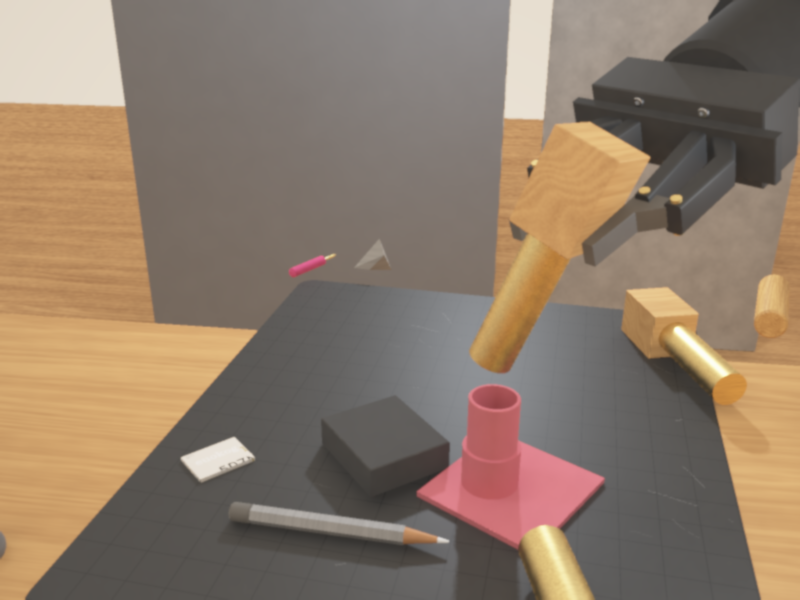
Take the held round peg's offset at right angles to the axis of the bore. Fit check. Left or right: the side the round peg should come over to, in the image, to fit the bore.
Right

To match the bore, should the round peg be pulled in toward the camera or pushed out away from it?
Pushed out

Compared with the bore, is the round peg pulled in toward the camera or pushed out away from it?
Pulled in

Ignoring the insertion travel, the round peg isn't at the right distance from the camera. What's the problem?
It's too close to the camera.

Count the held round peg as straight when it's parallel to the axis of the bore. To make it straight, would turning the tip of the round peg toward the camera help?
Yes

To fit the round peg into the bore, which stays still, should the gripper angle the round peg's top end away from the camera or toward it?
Angle the top end 4 degrees away from the camera.

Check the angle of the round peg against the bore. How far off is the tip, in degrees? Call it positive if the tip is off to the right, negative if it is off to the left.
-21°
